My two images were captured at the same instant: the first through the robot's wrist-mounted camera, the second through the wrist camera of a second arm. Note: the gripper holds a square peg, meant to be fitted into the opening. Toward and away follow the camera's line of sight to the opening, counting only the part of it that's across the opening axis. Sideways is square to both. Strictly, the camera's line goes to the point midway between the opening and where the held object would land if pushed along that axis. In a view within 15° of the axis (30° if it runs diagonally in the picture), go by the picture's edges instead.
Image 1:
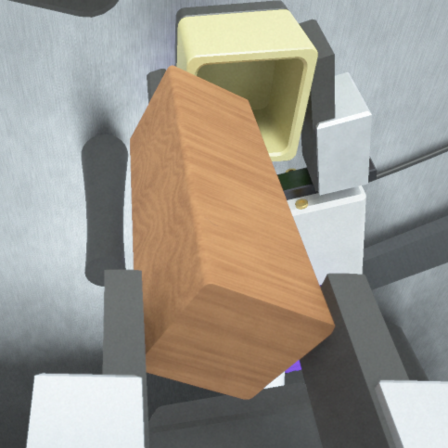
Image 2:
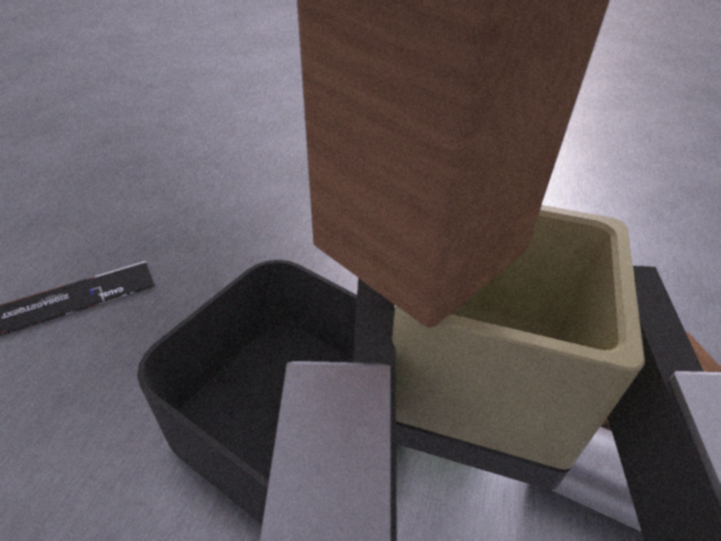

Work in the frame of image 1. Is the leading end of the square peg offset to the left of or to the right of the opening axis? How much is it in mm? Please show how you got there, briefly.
Tip at (187, 122), opening at (245, 112)
Gap along the axis ≈ 0.4 mm
Pushed straight in, it lands at (187, 121)
Its miss has a component of 58.5 px to the left
Scale that way ≈ 3.21 px/mm
Offset = 58.5 / 3.21 = 18.2 mm
Final answer: 18.2 mm left

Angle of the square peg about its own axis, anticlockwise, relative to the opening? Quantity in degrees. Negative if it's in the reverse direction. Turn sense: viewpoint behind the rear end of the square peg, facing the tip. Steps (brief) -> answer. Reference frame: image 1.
Across its tip, its midline runs from (147, 105) to (225, 138)
Matched to the opening, that would run from (142, 125) to (232, 119)
So it's rolled about 28° clockwise
Final answer: -28

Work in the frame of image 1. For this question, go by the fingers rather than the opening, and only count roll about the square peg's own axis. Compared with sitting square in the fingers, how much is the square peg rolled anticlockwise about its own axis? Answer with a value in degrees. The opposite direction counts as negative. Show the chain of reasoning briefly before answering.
Across its tip, its midline runs from (147, 105) to (225, 138)
Square in the fingers, that would run from (142, 121) to (231, 123)
So it's rolled about 23° clockwise
Final answer: -23

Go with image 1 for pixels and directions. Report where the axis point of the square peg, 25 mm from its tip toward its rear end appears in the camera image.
(195, 164)

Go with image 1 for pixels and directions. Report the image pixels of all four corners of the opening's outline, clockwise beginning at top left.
(197, 66), (306, 58), (287, 153), (192, 158)

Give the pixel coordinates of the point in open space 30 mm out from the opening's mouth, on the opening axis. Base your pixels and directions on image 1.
(263, 163)

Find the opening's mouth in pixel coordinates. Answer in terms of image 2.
(522, 260)

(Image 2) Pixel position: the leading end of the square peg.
(420, 244)

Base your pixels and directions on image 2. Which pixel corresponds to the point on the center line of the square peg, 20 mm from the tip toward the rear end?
(432, 148)

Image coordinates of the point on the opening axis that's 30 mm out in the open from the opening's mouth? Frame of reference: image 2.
(574, 102)

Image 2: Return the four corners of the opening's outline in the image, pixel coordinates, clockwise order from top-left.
(450, 195), (611, 225), (622, 351), (415, 302)

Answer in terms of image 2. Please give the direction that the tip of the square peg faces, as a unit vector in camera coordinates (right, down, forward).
[-0.02, 0.72, 0.69]

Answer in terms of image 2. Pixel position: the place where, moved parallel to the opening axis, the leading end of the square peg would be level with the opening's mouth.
(420, 246)

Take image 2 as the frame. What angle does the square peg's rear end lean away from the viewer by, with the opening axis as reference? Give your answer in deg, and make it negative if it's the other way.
0
